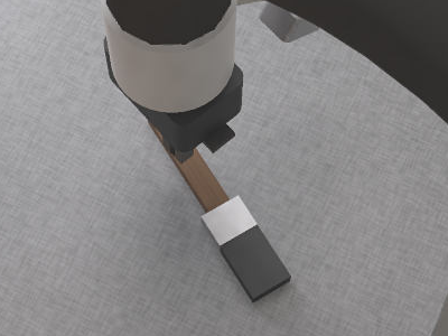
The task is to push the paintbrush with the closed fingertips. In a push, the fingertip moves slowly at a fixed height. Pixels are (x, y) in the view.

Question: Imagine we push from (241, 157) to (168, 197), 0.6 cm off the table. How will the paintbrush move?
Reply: It slides, and turns counterclockwise by about 30° (seen from above).
